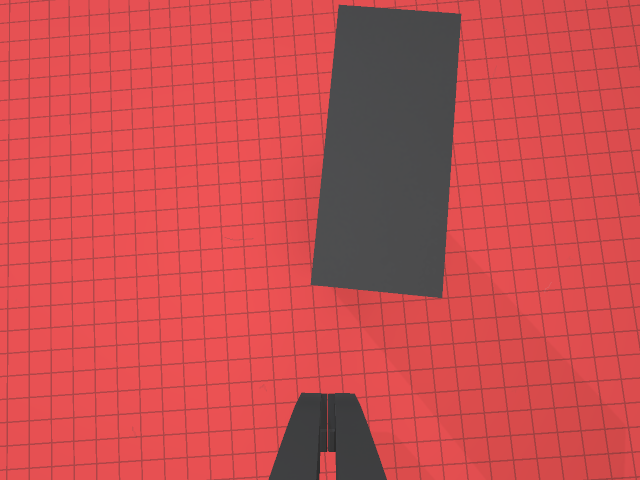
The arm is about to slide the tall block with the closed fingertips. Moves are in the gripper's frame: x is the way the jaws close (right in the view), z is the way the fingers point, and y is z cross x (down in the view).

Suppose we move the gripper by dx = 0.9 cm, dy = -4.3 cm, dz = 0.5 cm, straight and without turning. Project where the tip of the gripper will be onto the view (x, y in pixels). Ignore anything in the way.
[352, 280]

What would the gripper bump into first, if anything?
The tall block
